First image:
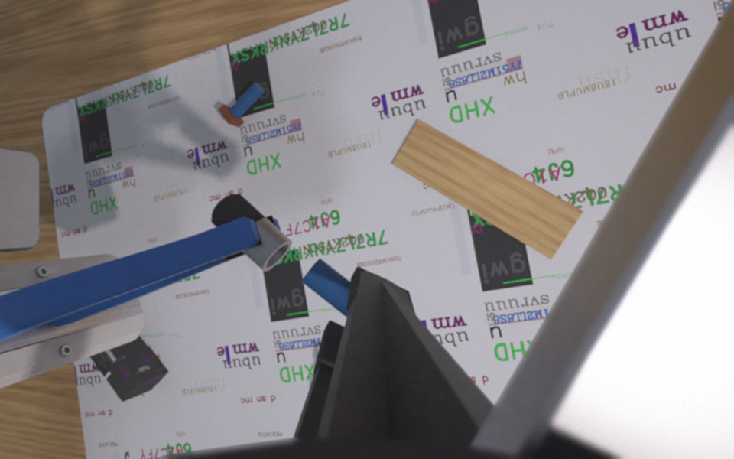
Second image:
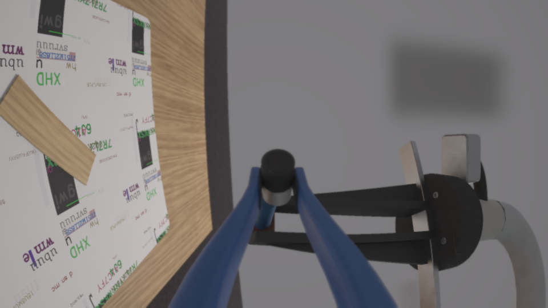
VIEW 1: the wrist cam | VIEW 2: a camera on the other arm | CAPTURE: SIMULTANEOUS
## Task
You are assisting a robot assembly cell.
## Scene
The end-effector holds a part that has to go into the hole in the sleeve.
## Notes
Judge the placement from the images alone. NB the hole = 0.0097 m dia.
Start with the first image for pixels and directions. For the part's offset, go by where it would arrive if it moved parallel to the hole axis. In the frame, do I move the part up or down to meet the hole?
down
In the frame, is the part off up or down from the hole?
up
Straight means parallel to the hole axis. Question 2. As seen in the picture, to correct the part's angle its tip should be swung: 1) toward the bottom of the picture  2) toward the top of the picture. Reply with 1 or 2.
2
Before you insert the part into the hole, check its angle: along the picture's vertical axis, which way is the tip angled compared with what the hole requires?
Down
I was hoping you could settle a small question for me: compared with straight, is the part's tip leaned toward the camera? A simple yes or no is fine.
Yes
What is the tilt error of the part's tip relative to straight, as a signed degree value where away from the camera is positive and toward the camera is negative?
-6°
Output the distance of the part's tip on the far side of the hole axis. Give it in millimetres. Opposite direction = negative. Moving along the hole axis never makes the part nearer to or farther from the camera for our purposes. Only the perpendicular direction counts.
3.0
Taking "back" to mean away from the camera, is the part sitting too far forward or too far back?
too far back
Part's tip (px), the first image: (310, 269)
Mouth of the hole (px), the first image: (277, 256)
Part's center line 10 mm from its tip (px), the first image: (336, 289)
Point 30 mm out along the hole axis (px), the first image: (348, 321)
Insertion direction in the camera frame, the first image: [-0.74, -0.65, 0.16]
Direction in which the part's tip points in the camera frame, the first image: [-0.79, -0.61, 0.05]
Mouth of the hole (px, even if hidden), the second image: (276, 193)
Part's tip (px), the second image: (267, 199)
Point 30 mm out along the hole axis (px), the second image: (275, 222)
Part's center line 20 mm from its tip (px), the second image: (263, 216)
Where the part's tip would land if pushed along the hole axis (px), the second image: (267, 188)
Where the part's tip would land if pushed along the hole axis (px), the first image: (287, 248)
